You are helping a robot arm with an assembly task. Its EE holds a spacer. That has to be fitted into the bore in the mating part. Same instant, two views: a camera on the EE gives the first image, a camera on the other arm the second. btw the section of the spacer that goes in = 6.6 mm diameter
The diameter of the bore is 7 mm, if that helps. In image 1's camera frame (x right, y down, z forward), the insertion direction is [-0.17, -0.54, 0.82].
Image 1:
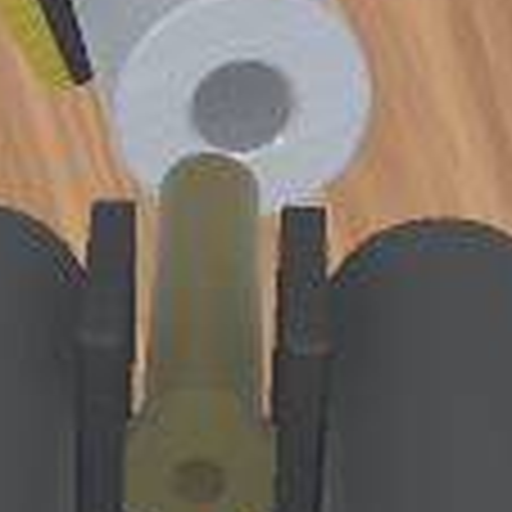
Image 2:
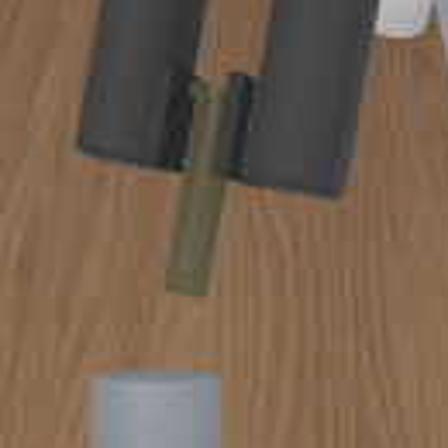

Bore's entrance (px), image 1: [243, 111]
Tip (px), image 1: [209, 197]
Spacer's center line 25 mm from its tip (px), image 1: [201, 427]
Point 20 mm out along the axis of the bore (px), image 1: [307, 260]
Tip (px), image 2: [184, 294]
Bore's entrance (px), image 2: [154, 375]
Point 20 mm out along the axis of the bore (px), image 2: [154, 234]
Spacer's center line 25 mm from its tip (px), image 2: [215, 121]
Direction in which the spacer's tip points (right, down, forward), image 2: [-0.18, 0.98, -0.03]
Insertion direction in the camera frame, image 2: [0.00, 0.99, -0.10]
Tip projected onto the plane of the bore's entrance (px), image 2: [184, 375]
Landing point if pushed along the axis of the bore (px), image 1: [179, 116]
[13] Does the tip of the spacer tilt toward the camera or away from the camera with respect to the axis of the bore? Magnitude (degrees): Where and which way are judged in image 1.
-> Away, 4 degrees
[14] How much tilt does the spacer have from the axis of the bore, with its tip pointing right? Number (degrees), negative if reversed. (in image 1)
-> 11
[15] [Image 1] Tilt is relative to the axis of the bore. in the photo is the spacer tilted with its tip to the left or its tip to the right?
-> right
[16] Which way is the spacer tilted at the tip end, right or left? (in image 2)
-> Left
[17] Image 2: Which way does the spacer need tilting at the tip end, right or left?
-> Right
